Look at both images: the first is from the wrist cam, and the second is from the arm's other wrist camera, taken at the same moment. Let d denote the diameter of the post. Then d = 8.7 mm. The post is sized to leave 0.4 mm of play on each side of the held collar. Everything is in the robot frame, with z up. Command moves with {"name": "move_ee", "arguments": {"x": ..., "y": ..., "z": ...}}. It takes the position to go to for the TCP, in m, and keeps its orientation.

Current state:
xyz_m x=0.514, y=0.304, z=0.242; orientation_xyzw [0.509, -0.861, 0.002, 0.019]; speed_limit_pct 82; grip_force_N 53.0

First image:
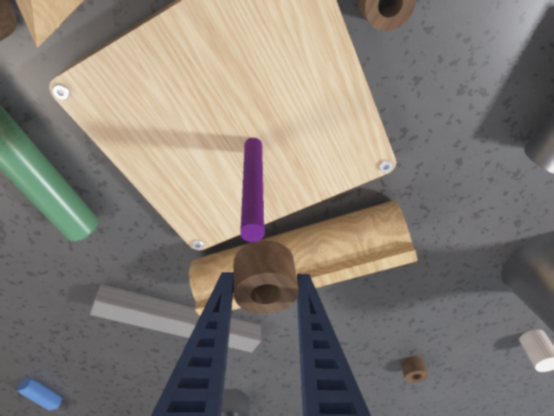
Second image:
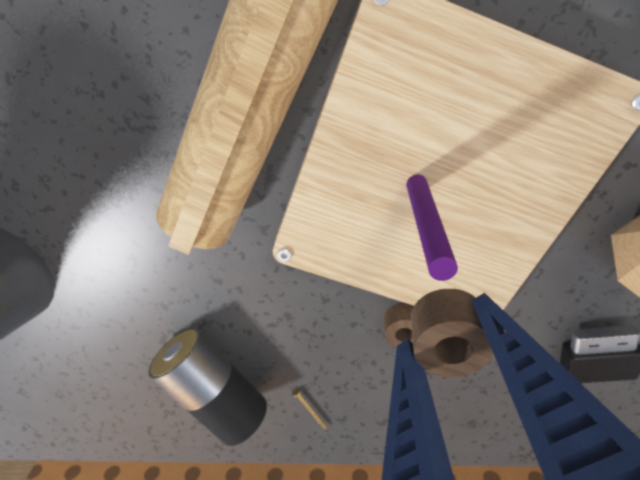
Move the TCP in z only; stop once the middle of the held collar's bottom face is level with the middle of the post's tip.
{"name": "move_ee", "arguments": {"x": 0.514, "y": 0.304, "z": 0.226}}
